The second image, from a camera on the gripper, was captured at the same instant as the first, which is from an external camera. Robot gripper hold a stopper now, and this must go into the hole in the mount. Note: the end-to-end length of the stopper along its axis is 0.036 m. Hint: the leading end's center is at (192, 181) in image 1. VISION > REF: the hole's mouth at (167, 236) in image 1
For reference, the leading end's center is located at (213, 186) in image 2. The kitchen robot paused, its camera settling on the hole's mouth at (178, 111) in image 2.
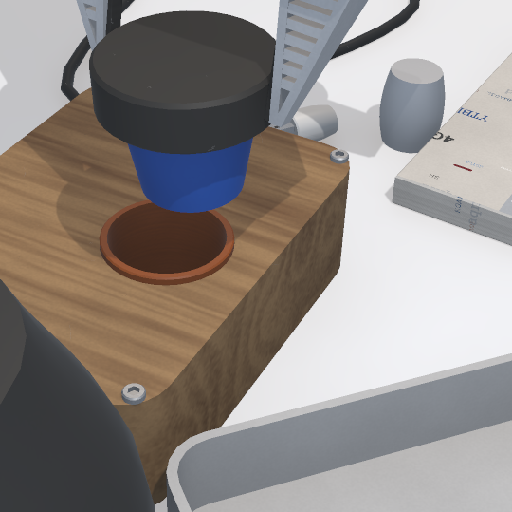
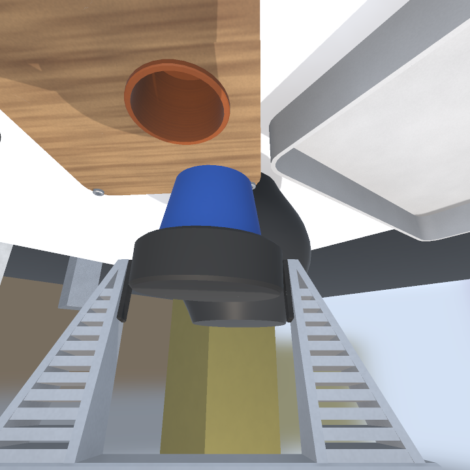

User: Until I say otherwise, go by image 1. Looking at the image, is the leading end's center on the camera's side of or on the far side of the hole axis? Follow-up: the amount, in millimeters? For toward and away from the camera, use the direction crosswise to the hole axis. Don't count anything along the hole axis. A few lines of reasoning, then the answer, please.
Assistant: Image 1: leading end at (192, 181), hole at (167, 236)
Image 2: leading end at (213, 186), hole at (178, 111)
Let g be the gap along the axis, d the offset away from image 1's camera, and s the offset to the right in image 1
s ≈ 6.8 mm
In image 1 it looks 13.4 mm out along the axis: 0.8 g + 0.6 d - 0.01 s = 13.4
In image 2 it looks 21.1 mm out along the axis: 0.72 g - 0.44 d - 0.54 s = 21.1
Solving: g = 26.5 mm, d = -12.9 mm
So: 12.9 mm to the camera's side

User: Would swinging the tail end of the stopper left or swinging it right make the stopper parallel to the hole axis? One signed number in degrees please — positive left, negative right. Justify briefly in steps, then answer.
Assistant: Leading end at (192, 181)
30 mm back along its center line: (187, 76)
If it were straight, that would be at (192, 75)
The difference has a component of 5.5 px left
At about 4.29 px/mm, that's 5.5 / 4.29 = 1.3 mm
Its tail end leans asin(1.3 / 30) = 2° that way, so its leading end points right
So: -2

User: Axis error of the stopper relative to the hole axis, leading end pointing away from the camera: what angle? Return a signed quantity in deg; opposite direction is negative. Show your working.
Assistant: If it were straight, the stopper would be seen about 56° from end-on
It's seen about 55° from end-on
Its tail end leans 56 - 55 = 1° towards the camera, so its leading end points away from the camera
So: 1

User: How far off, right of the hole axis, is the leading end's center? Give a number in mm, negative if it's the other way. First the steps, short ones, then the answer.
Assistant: Leading end at (192, 181), hole at (167, 236)
Gap along the axis ≈ 26.6 mm
Pushed straight in, it lands at (192, 265)
Its miss has a component of 25.4 px right
Scale that way ≈ 3.75 px/mm
Offset = 25.4 / 3.75 = 6.8 mm
So: 6.8
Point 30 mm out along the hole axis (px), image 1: (165, 142)
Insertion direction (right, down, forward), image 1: [-0.04, 0.78, 0.62]
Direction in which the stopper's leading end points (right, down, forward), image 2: [0.03, -0.94, 0.35]
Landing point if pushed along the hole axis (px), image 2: (216, 124)
